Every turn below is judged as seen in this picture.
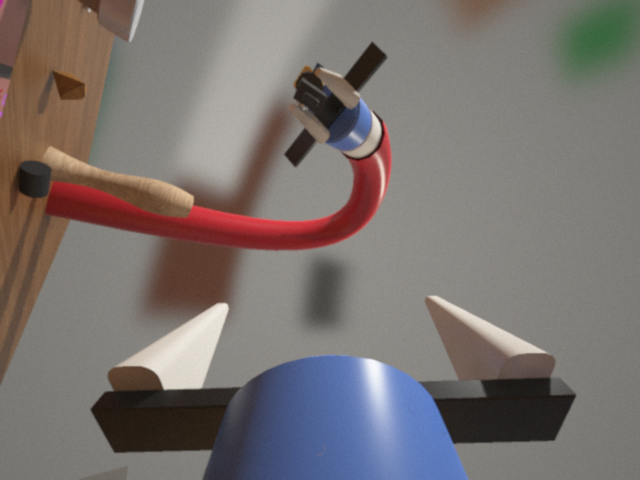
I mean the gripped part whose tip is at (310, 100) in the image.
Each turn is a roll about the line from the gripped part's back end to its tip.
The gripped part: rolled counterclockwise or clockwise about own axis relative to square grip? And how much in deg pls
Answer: Counterclockwise, 11°
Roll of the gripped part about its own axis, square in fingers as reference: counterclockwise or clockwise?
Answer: Counterclockwise
